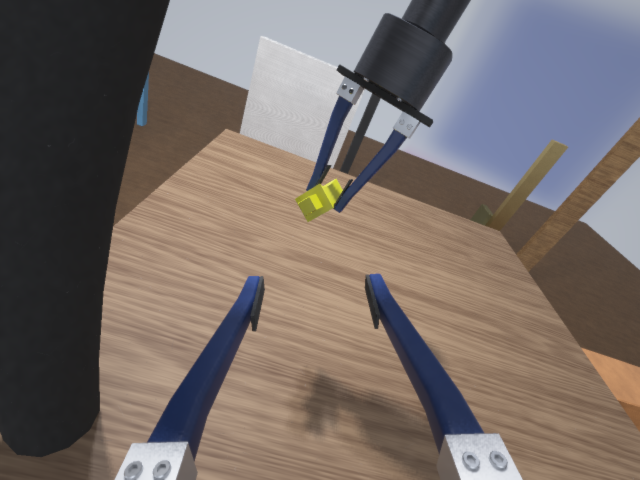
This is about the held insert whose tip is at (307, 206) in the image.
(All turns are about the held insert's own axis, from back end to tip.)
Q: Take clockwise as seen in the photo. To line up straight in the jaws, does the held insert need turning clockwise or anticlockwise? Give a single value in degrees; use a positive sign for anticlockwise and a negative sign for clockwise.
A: 29

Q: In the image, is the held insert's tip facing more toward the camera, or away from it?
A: Toward
